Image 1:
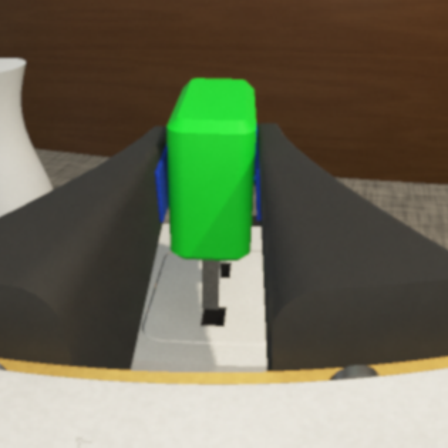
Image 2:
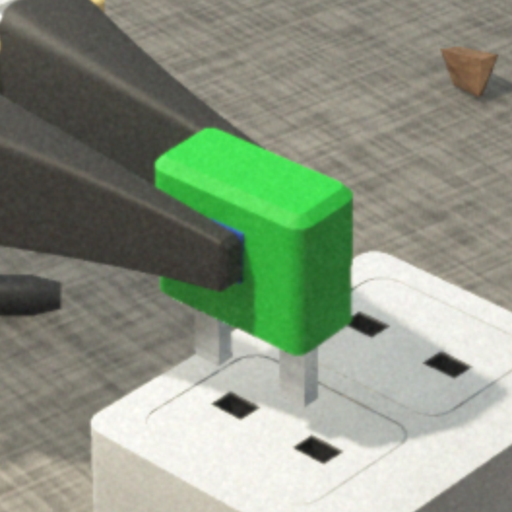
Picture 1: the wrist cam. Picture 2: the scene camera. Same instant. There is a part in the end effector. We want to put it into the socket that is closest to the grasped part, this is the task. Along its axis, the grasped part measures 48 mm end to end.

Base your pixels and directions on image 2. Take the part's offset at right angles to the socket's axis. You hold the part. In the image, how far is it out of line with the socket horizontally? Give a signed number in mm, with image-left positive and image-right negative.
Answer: +4.2 mm
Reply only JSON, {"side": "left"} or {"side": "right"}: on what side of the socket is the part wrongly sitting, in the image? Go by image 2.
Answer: {"side": "left"}
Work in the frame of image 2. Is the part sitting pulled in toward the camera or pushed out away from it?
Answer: Pushed out away from the camera, 4.2 mm.
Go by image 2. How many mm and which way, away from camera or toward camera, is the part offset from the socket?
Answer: 4.2 mm away from the camera.
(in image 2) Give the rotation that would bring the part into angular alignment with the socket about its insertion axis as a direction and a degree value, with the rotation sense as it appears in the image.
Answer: clockwise 2 deg
